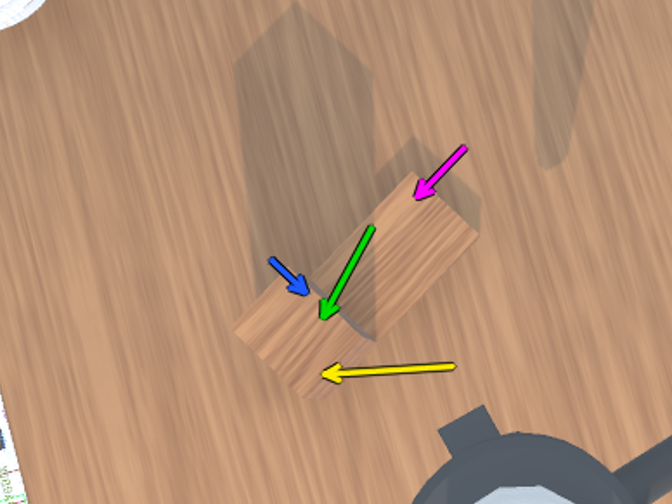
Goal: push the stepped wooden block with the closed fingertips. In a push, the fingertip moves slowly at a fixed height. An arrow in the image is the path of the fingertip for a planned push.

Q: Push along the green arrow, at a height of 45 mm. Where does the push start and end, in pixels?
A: From (371, 228) to (323, 316)

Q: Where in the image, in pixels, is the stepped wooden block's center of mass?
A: (328, 317)

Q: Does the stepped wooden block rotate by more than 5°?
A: No.
